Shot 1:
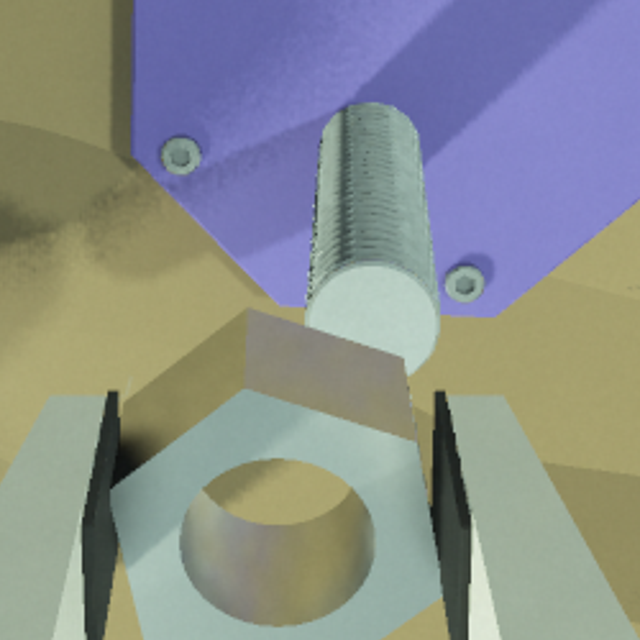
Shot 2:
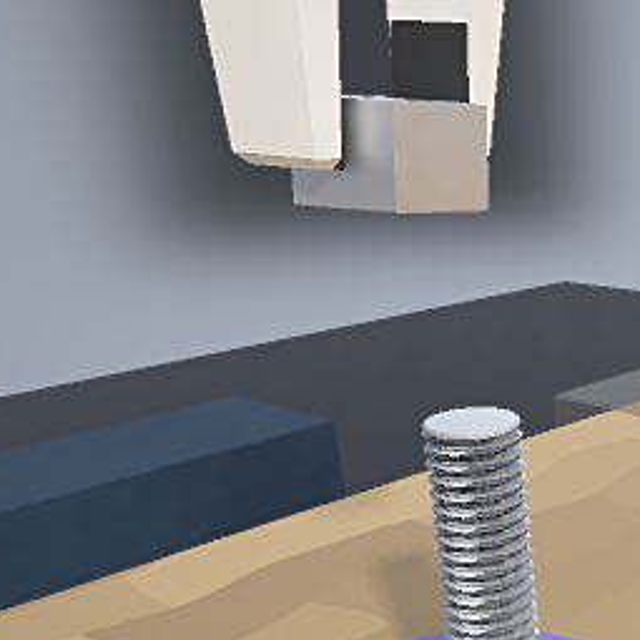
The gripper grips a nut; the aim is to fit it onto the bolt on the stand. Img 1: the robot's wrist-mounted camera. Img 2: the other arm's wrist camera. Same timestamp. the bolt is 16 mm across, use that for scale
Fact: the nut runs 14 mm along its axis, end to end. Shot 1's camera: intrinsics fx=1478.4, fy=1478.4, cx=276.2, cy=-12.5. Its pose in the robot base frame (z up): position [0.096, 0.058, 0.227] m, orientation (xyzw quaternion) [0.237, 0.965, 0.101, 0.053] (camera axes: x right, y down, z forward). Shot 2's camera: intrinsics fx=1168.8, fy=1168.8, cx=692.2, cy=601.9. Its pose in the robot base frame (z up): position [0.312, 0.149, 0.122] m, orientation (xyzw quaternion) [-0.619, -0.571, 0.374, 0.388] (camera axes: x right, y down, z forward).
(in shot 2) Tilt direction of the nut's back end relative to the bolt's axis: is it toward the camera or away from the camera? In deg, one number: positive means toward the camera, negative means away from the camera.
0
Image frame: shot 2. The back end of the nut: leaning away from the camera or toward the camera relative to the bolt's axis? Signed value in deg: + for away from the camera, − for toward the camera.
0
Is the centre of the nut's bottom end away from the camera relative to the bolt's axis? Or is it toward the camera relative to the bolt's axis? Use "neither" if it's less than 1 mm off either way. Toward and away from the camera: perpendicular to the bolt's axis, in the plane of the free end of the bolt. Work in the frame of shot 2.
Toward
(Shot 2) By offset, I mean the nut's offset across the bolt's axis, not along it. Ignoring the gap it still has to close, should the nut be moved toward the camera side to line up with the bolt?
No
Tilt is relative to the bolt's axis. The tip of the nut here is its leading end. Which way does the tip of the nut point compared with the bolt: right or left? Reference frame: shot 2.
Left
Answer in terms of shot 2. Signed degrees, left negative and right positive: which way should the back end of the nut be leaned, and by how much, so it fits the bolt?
-5°
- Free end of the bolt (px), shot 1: (372, 325)
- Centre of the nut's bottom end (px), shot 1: (277, 448)
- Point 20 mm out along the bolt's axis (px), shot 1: (374, 413)
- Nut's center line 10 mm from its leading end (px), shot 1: (277, 517)
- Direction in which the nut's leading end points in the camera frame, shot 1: [0.00, -0.28, 0.96]
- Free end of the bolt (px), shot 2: (471, 419)
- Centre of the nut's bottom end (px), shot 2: (390, 203)
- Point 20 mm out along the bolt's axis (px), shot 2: (458, 291)
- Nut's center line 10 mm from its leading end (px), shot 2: (387, 127)
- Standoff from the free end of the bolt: 0.0336 m
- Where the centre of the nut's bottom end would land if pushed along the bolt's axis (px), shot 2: (418, 432)
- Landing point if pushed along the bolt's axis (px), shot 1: (293, 294)
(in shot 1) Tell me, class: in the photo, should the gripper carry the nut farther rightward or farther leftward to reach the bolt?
It should carry it farther rightward.
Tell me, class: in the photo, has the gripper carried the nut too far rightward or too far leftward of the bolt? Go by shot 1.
It has carried it too far leftward.
